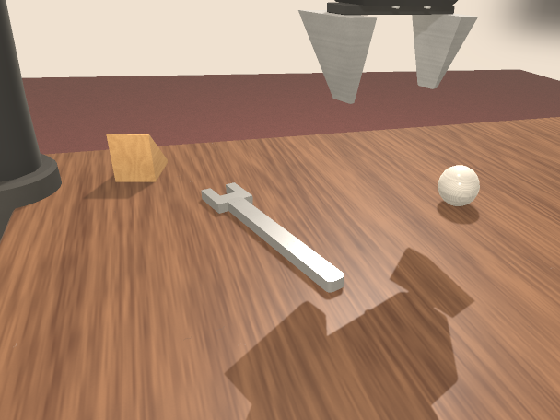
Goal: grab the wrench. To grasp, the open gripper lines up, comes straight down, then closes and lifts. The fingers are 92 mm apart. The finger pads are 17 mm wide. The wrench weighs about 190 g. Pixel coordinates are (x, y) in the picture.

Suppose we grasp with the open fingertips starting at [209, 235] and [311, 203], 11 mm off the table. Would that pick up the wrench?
No.
